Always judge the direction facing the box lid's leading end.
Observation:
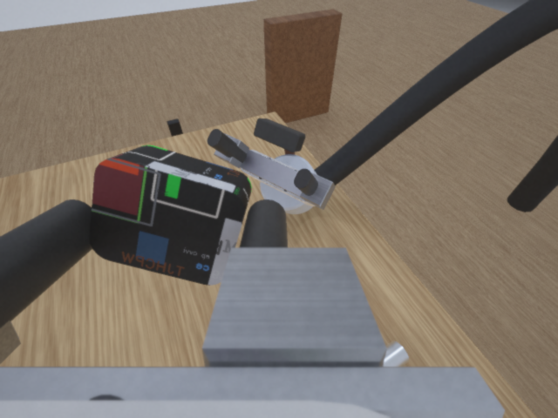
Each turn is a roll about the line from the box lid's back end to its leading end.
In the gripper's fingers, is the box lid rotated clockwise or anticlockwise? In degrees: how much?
anticlockwise, 17°
